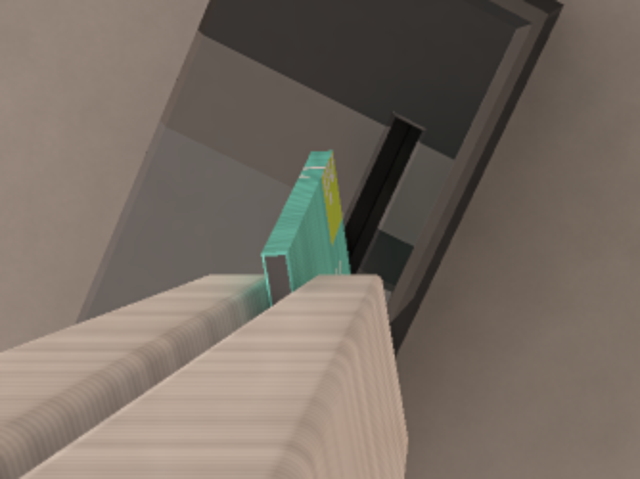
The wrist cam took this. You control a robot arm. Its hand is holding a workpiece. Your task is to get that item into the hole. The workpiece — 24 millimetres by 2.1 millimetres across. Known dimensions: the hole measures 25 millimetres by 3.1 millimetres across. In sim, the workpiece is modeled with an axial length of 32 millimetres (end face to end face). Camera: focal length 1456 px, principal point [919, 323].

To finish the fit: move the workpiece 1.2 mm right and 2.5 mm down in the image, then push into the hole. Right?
Not yet. That move goes the wrong way. Tilt the workpiece's tail end 10° left and 5° up in the image, pivoting on its leading end. Turn it 29° clockwise, as seen from its tail end. Move the workpiece 1.2 mm right and 2.5 mm up in the image. Then push it straight in.
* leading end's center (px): [338, 258]
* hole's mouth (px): [362, 222]
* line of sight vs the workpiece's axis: 21°
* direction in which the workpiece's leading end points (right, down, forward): [-0.24, -0.38, 0.89]
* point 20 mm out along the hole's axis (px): [303, 270]
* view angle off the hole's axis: 21°
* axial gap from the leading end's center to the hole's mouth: 5.8 mm
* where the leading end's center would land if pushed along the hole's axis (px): [354, 244]
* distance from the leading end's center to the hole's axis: 2.8 mm
